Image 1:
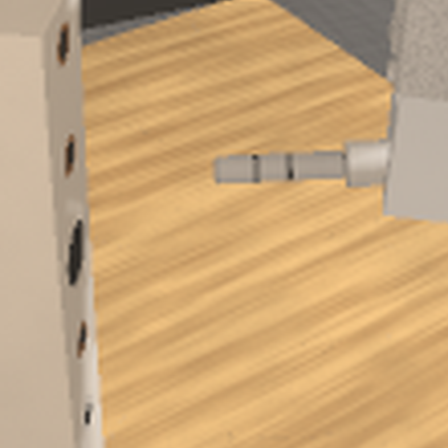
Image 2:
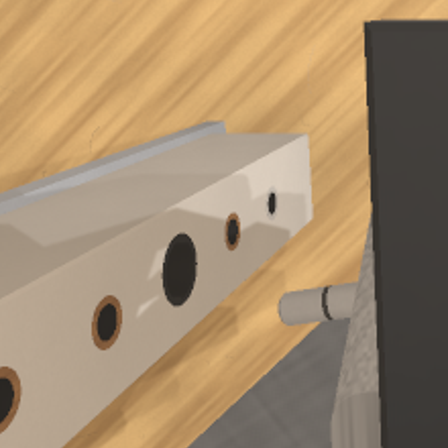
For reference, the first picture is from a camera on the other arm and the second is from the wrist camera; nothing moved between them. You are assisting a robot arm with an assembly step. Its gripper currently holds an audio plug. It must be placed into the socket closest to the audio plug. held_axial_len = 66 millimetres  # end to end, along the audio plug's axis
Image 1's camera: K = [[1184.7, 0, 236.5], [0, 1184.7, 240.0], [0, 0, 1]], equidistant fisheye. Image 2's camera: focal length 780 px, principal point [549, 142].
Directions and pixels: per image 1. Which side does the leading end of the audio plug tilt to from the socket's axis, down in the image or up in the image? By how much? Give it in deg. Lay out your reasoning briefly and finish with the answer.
Leading end at [213, 170]
30 mm back along its center line: [346, 164]
If it were straight, that would be at [346, 185]
The difference has a component of 21.0 px up in the image
At about 4.44 px/mm, that's 21.0 / 4.44 = 4.7 mm
Its rear end leans asin(4.7 / 30) = 9° that way, so its leading end points down in the image
So: 9° down
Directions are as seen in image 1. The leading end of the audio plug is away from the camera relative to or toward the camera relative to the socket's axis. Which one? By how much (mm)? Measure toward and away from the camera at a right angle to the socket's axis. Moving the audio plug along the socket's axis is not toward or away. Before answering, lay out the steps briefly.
Image 1: leading end at [213, 170], socket at [69, 155]
Image 2: leading end at [283, 309], socket at [107, 322]
Let g be the gap along the axis, d the offset away from image 1's camera, and s the offset downward in image 1
s ≈ -0.1 mm
In image 1 it looks 32.5 mm out along the axis: 0.97 g + 0.22 d = 32.5
In image 2 it looks -2.3 mm across the axis (down is positive): -0.97 d + 0.24 s = -2.3
Solving: g = 33.0 mm, d = 2.3 mm
So: 2.3 mm away
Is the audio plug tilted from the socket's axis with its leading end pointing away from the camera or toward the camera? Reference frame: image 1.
toward
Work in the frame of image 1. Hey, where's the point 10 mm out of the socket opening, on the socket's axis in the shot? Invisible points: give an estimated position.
[112, 160]
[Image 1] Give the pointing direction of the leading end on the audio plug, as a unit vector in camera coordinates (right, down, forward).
[-1.00, 0.05, -0.01]
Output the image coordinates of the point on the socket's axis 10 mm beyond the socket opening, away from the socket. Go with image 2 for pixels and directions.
[160, 322]
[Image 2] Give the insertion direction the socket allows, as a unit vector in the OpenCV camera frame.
[-1.00, 0.00, 0.00]
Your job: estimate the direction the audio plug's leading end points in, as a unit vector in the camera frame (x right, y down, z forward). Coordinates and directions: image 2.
[-0.98, 0.16, 0.10]
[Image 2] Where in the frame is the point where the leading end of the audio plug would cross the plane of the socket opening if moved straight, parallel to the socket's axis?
[110, 309]
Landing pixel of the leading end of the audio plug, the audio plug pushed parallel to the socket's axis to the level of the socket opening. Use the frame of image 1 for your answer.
[72, 155]
